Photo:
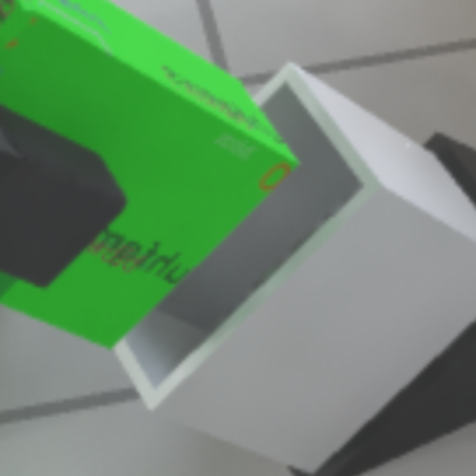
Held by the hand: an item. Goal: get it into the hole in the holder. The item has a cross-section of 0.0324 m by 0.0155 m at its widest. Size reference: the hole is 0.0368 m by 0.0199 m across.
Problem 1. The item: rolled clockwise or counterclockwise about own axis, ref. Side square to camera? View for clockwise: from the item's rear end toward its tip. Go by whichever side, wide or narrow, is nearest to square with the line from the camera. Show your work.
Across its tip, its midline runs from (92, 301) to (267, 128)
Square to the camera, that would run from (121, 330) to (236, 103)
So it's rolled about 24° clockwise
Answer: Clockwise
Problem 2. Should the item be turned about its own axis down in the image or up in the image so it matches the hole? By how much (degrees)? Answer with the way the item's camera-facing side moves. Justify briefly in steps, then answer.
Across its tip, its midline runs from (92, 301) to (267, 128)
Matched to the hole, that would run from (92, 301) to (267, 128)
So it's rolled about 0°
Answer: 0°
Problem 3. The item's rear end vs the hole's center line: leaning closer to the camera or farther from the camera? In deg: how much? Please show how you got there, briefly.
Tip at (179, 216)
10 mm back along its center line: (130, 191)
If it were straight, that would be at (130, 191)
The difference has a component of 0.0 px farther from the camera
At about 6.34 px/mm, that's 0.0 / 6.34 = 0.0 mm
Its rear end leans asin(0.0 / 10) = 0° that way
Answer: 0°
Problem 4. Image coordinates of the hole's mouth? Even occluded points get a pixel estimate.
(221, 233)
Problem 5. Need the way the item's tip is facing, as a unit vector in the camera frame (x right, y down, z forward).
[0.55, 0.37, 0.75]
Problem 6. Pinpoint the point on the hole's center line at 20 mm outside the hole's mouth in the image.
(125, 184)
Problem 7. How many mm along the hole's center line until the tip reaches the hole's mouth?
9.6 mm
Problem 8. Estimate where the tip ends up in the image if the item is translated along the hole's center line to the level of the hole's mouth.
(223, 238)
